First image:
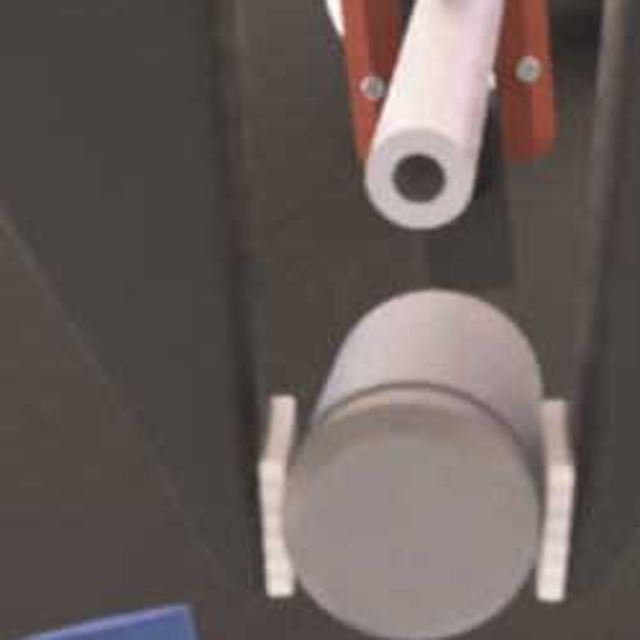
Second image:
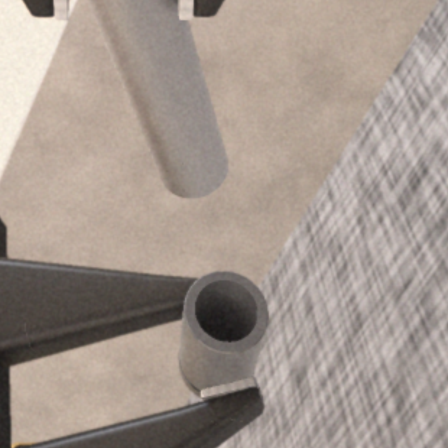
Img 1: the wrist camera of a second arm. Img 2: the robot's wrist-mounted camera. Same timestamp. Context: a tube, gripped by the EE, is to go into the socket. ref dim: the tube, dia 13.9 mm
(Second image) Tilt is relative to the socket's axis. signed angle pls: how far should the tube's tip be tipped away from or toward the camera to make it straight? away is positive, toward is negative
-5°

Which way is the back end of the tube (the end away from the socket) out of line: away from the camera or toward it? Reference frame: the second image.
Toward it

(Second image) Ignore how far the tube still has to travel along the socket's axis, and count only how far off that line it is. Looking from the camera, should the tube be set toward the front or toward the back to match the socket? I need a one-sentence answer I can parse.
It should be set toward the front.

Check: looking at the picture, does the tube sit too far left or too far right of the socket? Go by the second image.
Too far left

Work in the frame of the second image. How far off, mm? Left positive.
11.2 mm

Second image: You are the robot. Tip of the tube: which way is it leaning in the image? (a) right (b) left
a

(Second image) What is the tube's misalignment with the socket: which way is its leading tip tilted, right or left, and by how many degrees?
Right, 12 degrees
